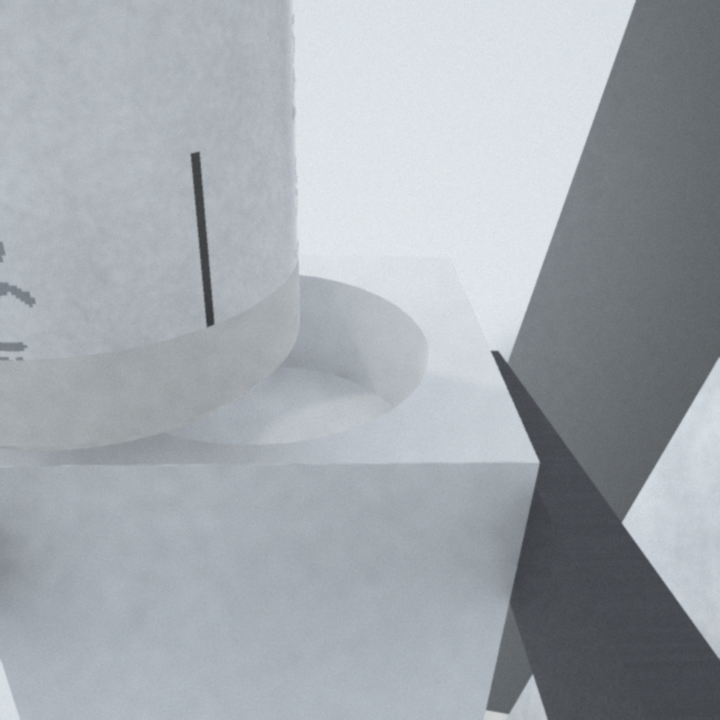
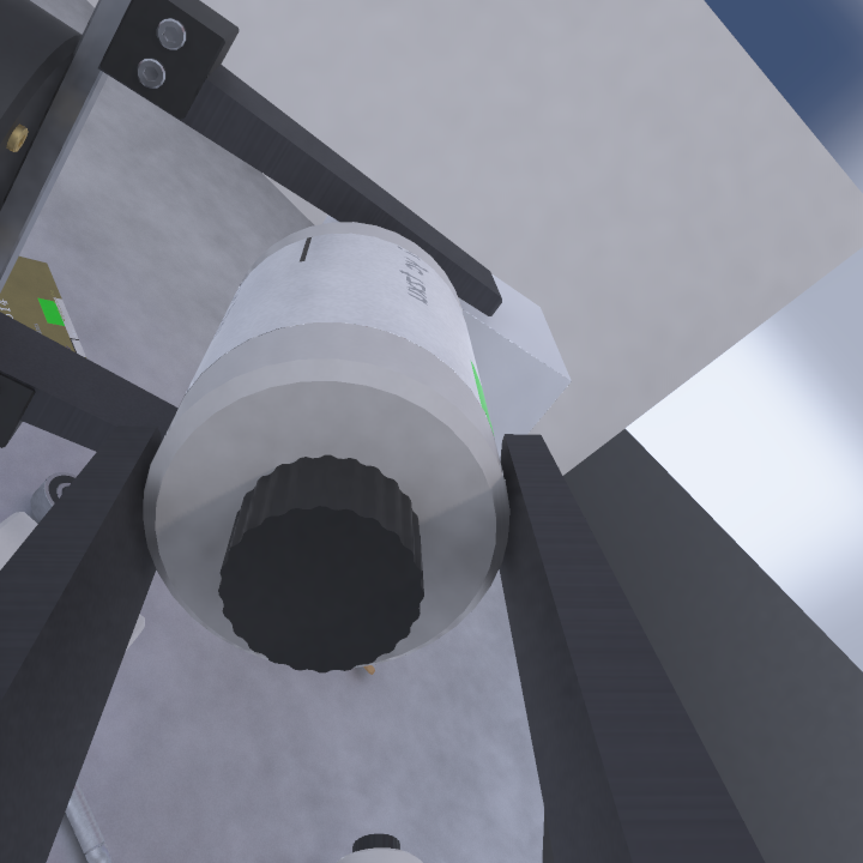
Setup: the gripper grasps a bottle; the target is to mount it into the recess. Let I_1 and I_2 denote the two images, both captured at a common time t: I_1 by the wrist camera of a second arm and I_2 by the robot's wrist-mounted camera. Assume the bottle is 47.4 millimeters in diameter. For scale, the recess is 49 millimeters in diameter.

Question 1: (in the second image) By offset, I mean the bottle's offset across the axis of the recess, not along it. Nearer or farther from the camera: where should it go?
farther
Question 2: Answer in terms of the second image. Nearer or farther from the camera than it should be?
nearer
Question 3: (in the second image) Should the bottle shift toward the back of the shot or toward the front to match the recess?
Toward the back
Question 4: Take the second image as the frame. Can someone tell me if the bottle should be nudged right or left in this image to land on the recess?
It should be nudged right.
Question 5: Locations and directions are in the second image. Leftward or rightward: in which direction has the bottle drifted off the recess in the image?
Leftward
